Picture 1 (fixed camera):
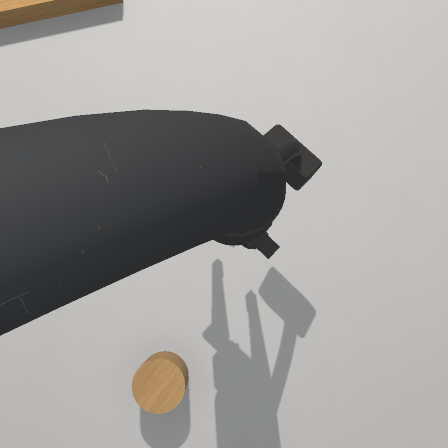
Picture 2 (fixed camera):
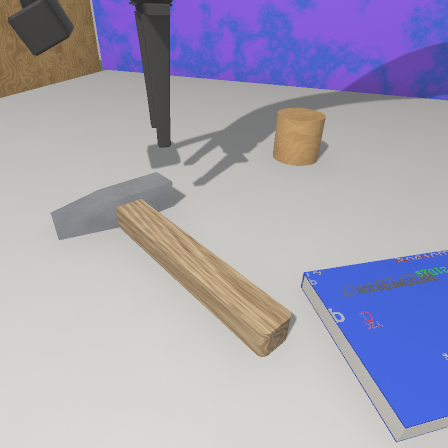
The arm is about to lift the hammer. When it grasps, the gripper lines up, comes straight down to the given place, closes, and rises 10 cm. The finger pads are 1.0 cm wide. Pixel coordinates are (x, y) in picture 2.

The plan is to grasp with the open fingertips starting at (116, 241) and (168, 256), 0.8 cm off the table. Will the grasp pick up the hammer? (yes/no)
no
